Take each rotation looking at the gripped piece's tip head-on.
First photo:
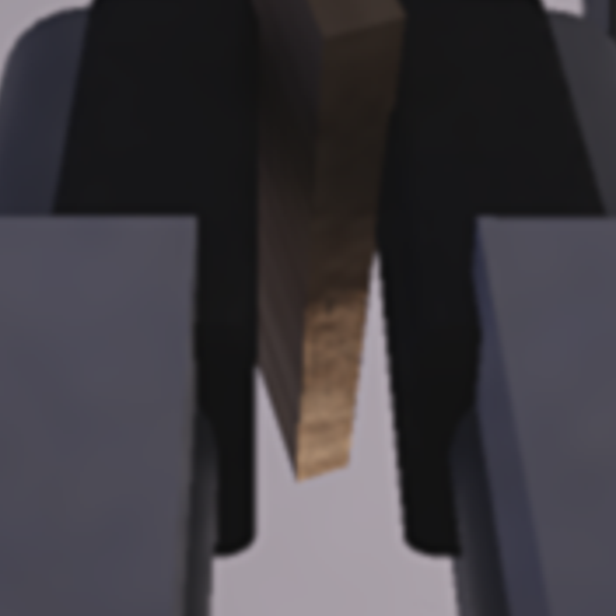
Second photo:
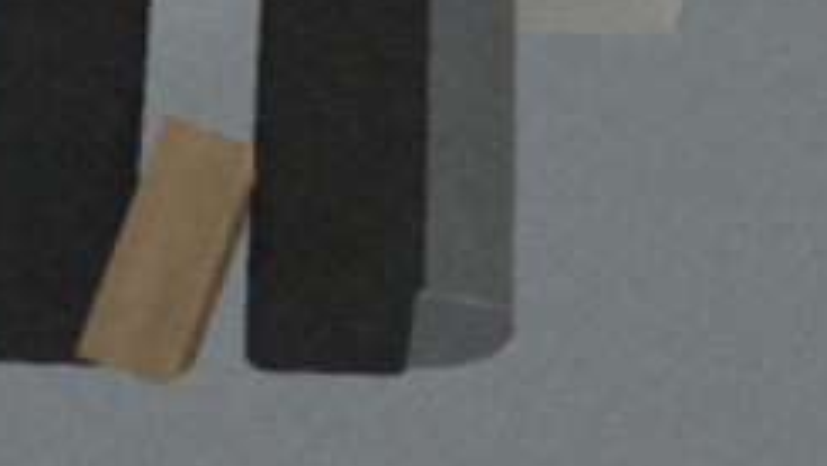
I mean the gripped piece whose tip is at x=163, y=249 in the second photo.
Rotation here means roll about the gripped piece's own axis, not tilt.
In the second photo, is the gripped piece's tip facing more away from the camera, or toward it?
toward

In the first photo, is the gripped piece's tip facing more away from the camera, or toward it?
away

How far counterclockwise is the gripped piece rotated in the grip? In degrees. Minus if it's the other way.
-18
